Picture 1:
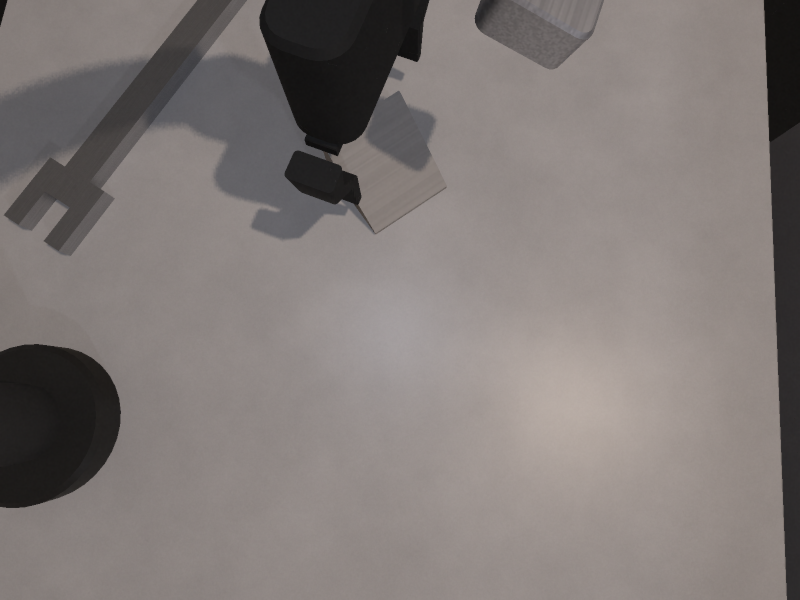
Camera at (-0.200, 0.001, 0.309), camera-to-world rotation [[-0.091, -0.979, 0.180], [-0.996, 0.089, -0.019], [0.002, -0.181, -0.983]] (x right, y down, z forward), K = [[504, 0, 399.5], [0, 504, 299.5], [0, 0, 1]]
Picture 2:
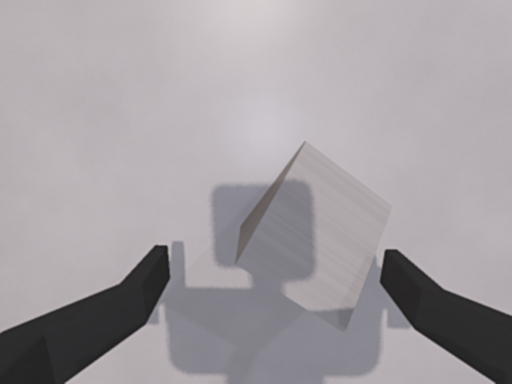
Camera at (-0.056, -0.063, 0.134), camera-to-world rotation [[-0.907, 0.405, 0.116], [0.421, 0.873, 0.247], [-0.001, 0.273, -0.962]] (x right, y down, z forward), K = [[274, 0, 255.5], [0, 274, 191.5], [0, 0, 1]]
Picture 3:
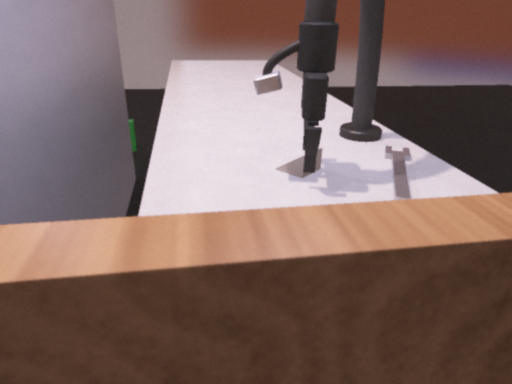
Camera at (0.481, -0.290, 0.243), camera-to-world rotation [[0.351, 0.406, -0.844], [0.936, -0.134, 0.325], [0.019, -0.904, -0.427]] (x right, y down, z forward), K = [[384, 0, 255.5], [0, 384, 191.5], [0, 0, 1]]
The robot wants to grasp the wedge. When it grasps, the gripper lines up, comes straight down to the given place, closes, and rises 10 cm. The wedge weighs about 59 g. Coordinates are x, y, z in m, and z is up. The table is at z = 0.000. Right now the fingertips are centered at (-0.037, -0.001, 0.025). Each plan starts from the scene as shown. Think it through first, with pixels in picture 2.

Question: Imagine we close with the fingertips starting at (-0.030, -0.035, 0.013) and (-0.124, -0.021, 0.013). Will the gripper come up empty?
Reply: Open fingertips: (229, 195) and (437, 137)
Their height above the table: 0.013 m
Way in: clear.
The fingers overlap it by 0.013 m from their tips.
They meet a corner or a slope.
That's too steep for friction to hold.
Answer: Yes

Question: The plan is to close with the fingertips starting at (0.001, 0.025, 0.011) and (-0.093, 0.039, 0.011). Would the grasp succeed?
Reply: Open fingertips: (227, 315) and (405, 271)
Their height above the table: 0.011 m
Way in: clear.
The fingers overlap it by 0.028 m from their tips.
They meet a corner or a slope.
That's too steep for friction to hold.
Answer: No

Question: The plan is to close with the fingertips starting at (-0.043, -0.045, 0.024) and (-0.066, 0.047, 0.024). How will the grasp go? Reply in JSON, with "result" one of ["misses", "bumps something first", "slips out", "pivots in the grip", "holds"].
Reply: Open fingertips: (245, 168) and (370, 319)
Their height above the table: 0.024 m
Way in: clear.
The fingers overlap it by 0.015 m from their tips.
Width at the pads: 0.059 m
Once gripped, the pads press on it about 20° from head-on.
Weight: about 59 g
Center of mass: (309, 237), 0.009 m horizontally from the middle of where it's gripped
The pads can hold that.
Answer: {"result": "holds"}
